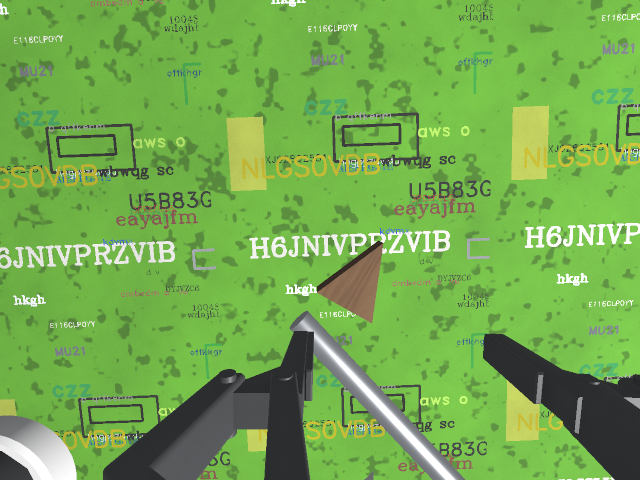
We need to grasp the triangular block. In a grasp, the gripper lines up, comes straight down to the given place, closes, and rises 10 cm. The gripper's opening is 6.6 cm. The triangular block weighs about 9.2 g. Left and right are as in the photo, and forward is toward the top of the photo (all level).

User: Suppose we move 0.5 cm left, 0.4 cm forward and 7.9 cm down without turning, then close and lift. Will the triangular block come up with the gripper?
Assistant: Yes.

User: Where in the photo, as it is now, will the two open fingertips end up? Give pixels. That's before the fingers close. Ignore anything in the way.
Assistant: (308, 284) and (410, 286)

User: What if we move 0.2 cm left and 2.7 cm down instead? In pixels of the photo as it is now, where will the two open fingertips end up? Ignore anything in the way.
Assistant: (310, 318) and (448, 320)

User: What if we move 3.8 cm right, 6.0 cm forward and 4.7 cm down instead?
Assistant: (386, 194) and (512, 196)

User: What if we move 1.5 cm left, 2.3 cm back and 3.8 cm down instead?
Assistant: (286, 354) and (413, 356)

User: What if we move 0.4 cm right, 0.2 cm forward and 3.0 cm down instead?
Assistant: (322, 312) and (457, 314)

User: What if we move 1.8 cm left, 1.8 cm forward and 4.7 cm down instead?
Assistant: (280, 274) and (403, 276)

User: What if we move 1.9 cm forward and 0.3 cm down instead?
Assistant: (313, 294) and (481, 296)

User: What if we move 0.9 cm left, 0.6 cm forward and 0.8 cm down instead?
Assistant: (292, 320) and (451, 322)
